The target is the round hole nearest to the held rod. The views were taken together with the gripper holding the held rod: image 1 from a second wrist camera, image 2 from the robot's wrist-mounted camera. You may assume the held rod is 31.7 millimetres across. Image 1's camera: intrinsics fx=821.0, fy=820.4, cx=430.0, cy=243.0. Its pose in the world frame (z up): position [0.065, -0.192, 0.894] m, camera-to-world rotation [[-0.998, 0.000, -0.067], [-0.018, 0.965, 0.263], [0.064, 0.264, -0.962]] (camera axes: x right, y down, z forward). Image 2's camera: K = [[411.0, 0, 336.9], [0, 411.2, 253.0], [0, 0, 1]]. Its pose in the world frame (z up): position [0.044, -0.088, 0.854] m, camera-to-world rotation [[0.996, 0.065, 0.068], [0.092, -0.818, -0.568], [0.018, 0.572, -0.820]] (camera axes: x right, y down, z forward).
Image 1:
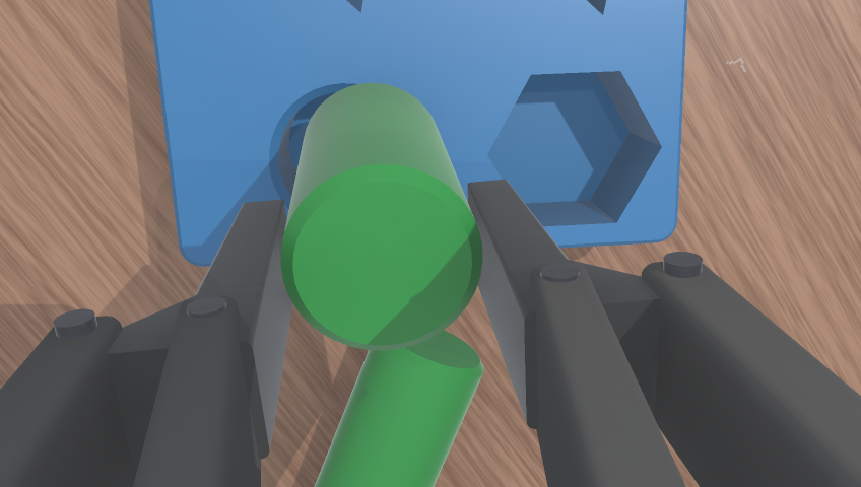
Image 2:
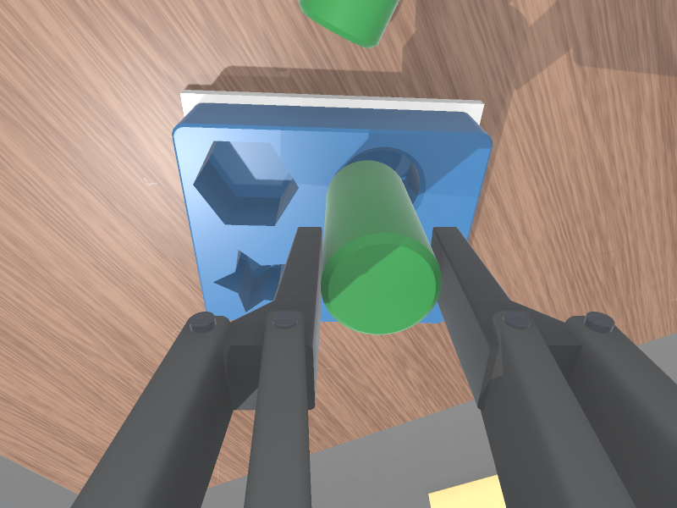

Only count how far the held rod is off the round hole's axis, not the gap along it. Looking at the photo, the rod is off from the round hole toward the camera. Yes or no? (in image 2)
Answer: No

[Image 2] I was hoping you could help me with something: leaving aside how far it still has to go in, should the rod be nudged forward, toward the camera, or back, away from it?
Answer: forward
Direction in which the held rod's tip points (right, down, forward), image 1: [-0.09, -0.37, 0.92]
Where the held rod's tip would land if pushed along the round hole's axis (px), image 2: (365, 195)
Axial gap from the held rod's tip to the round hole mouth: 1.8 mm
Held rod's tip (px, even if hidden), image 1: (372, 149)
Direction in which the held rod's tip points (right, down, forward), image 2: [0.00, -0.47, 0.88]
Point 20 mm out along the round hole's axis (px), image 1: (343, 177)
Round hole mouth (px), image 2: (381, 189)

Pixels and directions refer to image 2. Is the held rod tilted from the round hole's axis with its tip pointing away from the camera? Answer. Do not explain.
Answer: Yes

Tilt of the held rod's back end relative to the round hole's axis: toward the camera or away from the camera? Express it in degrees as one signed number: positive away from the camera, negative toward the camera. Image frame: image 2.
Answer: -7
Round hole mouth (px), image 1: (346, 161)
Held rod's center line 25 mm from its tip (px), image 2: (370, 222)
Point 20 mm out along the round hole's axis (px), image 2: (386, 214)
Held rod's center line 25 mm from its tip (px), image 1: (375, 182)

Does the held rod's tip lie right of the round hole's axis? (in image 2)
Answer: No

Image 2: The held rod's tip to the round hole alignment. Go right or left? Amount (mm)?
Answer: 6.6 mm right
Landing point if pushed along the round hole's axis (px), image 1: (372, 148)
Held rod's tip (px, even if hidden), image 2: (365, 197)

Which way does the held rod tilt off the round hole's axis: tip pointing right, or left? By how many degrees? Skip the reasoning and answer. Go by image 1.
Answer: 2° left

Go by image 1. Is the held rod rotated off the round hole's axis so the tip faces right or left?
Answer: Left
